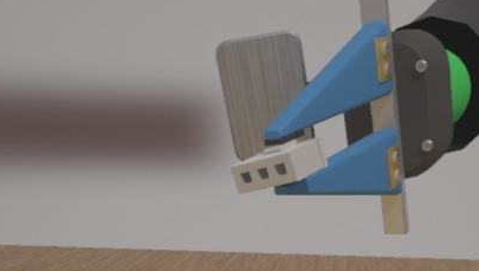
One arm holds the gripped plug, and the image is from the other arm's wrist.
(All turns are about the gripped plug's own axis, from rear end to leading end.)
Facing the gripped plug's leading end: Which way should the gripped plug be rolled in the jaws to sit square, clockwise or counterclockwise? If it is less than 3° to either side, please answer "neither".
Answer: Clockwise

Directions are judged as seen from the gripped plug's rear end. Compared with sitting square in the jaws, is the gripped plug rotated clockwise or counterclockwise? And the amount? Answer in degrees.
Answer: Clockwise, 8°

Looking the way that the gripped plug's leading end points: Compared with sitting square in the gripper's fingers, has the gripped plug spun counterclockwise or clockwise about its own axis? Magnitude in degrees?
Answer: Clockwise, 8°
